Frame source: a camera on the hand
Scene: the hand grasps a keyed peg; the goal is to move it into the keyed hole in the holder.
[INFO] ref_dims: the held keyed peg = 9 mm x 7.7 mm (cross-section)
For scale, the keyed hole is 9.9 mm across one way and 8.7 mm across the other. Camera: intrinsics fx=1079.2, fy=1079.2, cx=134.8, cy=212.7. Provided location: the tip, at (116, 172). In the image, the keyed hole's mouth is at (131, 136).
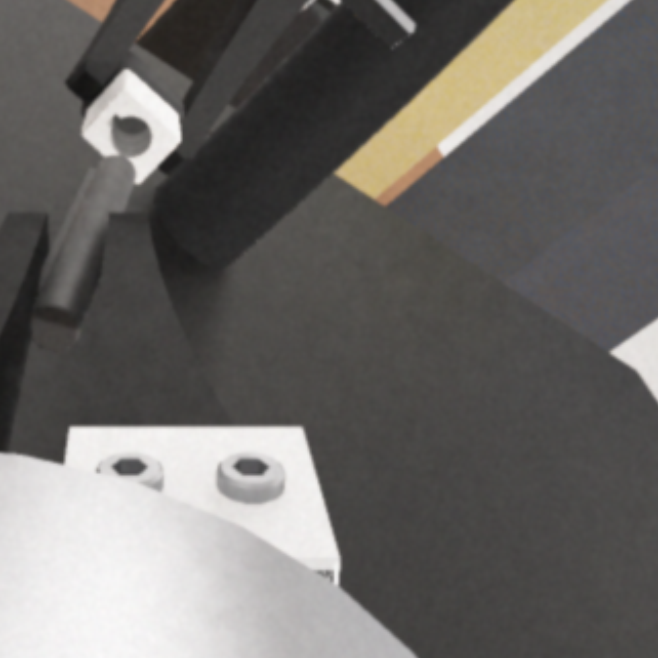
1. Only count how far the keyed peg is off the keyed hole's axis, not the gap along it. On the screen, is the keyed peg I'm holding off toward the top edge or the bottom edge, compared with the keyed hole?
bottom
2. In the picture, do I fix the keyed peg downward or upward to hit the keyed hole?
Fix it upward in the picture.
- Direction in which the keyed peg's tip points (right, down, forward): [0.14, -0.41, 0.90]
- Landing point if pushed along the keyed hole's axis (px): (118, 156)
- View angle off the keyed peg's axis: 24°
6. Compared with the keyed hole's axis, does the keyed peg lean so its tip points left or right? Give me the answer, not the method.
Right
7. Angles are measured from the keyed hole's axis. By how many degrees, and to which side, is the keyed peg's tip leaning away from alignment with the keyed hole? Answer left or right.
7 degrees, right
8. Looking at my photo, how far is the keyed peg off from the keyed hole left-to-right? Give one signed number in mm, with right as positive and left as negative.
-2.6 mm
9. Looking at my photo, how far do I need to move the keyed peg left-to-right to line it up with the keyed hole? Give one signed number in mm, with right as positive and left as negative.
+2.6 mm
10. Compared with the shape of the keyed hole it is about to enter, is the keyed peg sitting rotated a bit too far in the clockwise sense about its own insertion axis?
No
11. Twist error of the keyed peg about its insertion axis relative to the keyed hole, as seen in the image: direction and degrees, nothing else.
counterclockwise 43°
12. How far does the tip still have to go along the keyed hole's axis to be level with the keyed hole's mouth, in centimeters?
Hard to tell from nearly end-on: probably 0.00 to 1.80 cm. A side view would settle it.
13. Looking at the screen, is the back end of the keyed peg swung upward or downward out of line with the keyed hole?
downward
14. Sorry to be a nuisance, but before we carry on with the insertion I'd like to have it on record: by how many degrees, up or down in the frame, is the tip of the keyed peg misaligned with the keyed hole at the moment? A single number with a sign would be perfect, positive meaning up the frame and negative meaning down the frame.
+7°
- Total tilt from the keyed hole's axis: 10°
